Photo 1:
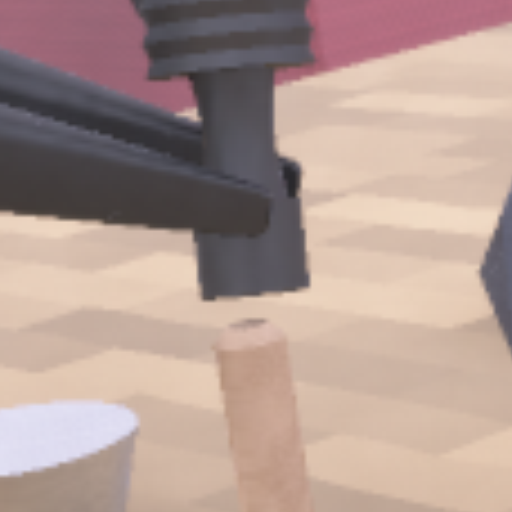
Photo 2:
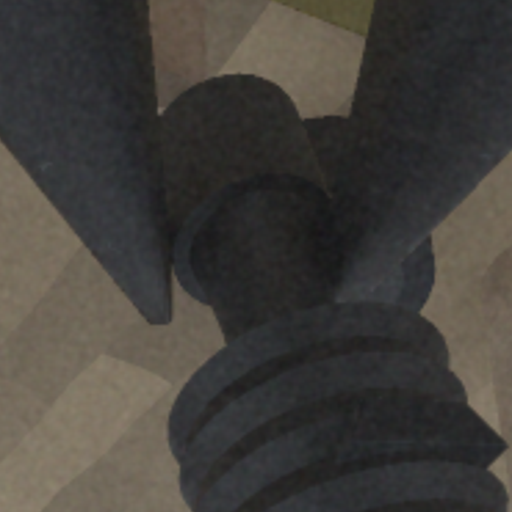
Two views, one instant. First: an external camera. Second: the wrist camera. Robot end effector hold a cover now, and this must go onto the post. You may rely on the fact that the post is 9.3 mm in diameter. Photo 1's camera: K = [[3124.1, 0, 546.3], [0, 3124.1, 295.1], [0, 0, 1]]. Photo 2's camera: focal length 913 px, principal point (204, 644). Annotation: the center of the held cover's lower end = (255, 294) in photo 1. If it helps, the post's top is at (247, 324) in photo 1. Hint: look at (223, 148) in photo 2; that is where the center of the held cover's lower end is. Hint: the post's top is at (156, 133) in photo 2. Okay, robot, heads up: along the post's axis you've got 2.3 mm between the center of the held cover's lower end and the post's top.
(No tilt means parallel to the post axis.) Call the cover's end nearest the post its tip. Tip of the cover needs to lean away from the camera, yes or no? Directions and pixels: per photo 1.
Yes
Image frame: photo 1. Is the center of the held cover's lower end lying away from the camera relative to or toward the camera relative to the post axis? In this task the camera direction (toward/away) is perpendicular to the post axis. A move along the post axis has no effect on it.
away
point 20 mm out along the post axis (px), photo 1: (222, 171)
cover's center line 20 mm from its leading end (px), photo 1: (239, 140)
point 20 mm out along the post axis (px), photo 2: (155, 307)
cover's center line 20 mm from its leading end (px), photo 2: (278, 320)
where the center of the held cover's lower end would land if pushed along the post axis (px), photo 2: (222, 130)
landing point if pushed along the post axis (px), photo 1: (258, 312)
